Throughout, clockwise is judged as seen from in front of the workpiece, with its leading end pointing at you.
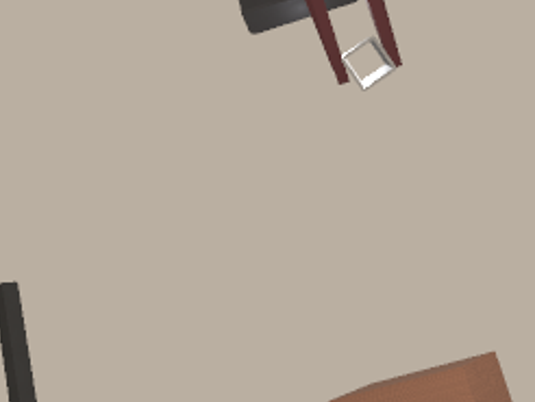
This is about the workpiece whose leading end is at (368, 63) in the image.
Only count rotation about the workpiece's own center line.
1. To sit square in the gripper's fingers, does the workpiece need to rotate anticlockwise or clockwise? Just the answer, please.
clockwise
